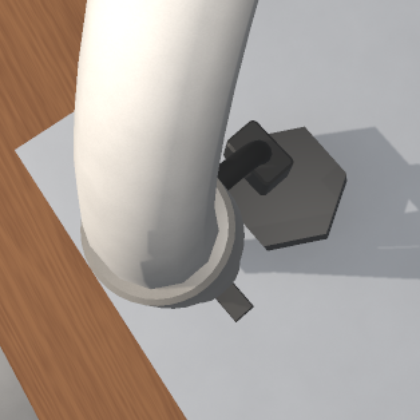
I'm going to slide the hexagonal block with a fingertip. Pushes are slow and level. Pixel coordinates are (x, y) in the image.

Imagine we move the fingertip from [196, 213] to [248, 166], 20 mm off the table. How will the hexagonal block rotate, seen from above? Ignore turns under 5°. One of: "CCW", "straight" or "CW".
CW
